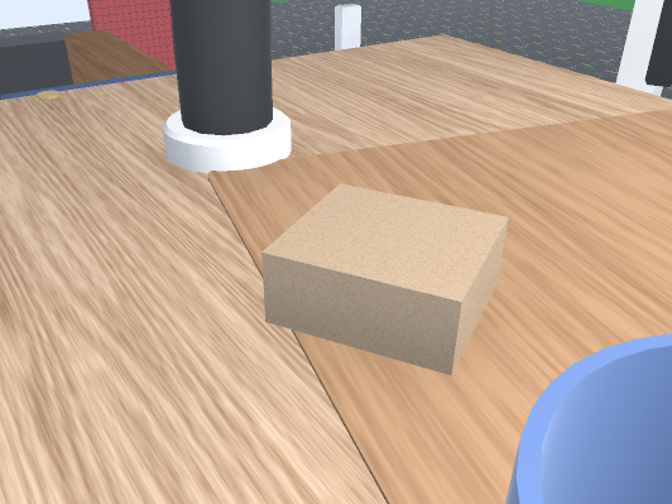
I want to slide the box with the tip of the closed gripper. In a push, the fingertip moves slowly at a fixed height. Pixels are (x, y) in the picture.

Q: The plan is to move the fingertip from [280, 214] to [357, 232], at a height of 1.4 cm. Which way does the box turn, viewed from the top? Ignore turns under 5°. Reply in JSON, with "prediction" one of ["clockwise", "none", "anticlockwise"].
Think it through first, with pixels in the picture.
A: In the picture, it goes mostly right.
The center of mass is at [389, 268]. Projected to the push's height, it's at [388, 275].
The push's line passes above the center of mass.
Pushing right, above the center of mass, turns it clockwise.
Answer: {"prediction": "clockwise"}
